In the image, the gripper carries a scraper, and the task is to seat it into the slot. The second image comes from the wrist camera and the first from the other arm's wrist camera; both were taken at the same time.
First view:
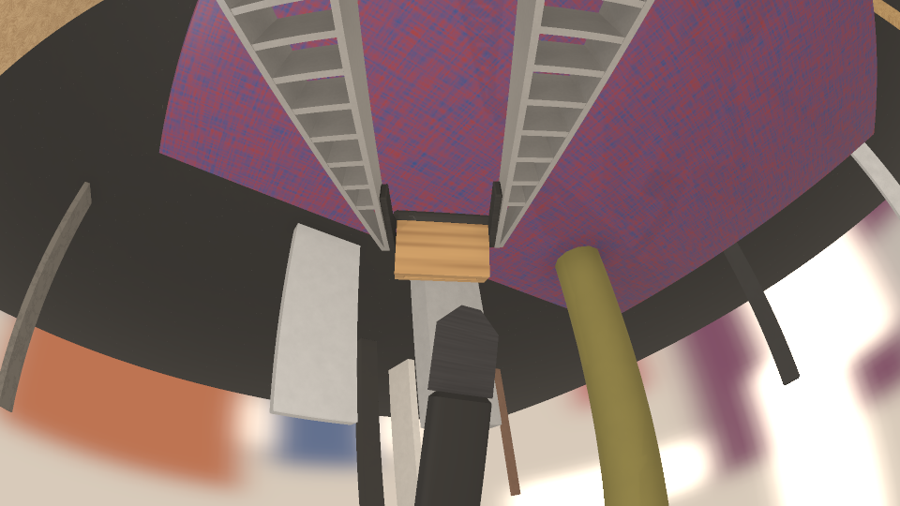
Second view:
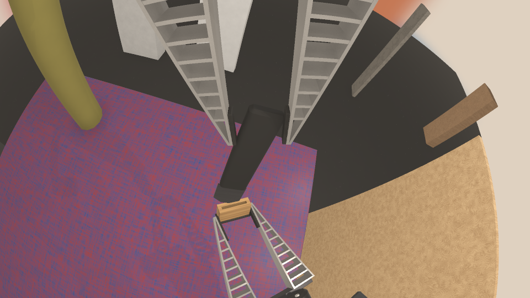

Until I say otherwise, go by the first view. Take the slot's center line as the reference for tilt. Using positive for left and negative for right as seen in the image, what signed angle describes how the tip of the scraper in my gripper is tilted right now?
-6.2°
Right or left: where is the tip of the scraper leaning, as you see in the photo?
right
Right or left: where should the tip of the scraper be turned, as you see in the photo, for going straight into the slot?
left
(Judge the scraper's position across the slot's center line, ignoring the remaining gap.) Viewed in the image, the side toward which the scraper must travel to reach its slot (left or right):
Left
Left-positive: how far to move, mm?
11.0 mm
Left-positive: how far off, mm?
-11.0 mm
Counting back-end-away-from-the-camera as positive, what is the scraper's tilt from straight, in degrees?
-8.6 degrees
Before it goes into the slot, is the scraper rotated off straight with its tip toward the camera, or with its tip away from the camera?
It's rotated with its tip away from the camera.
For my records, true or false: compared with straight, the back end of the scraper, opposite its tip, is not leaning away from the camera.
True
